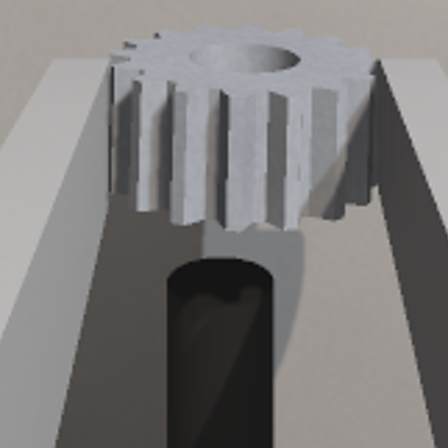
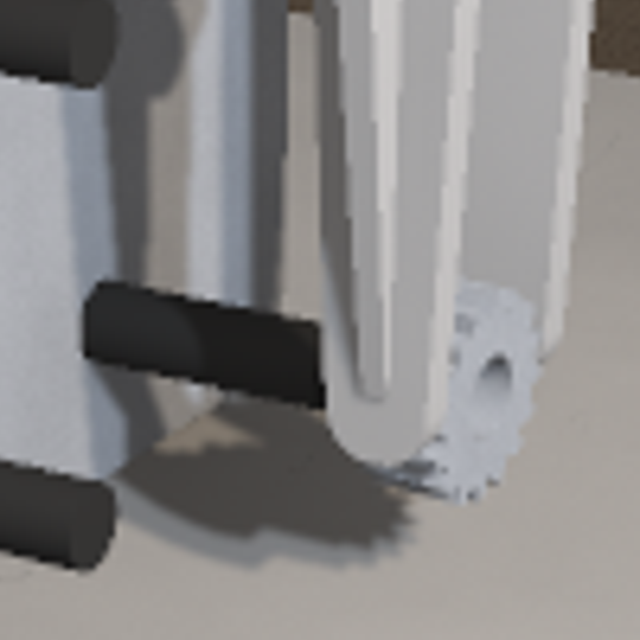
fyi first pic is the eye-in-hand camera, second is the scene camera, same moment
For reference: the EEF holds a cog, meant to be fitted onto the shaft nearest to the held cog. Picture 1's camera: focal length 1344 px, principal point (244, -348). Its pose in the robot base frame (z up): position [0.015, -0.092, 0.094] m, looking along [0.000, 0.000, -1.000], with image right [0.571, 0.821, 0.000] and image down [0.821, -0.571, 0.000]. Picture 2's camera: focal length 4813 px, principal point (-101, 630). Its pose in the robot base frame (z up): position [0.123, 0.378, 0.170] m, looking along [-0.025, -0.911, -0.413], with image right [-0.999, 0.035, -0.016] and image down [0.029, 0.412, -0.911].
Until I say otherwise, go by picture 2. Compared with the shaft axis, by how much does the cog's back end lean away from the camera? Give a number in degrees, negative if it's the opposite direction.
-0.7
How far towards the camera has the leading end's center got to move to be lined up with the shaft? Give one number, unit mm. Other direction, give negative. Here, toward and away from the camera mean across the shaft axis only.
-2.4
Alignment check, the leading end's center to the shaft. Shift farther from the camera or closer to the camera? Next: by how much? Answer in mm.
farther, 2.4 mm
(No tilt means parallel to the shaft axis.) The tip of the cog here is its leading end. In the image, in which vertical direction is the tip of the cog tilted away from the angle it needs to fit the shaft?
Up
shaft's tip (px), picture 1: (220, 281)
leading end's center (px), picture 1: (241, 178)
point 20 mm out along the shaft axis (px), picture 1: (220, 60)
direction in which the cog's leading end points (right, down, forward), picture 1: [-0.03, 1.00, -0.03]
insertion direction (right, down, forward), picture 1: [0.00, 1.00, 0.00]
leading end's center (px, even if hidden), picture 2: (405, 377)
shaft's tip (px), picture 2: (333, 369)
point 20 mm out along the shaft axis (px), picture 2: (493, 402)
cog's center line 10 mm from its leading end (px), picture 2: (484, 397)
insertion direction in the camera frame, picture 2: [-0.84, -0.21, 0.50]
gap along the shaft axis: 10.0 mm
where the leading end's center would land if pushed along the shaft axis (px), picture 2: (325, 360)
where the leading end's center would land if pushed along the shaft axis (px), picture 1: (241, 289)
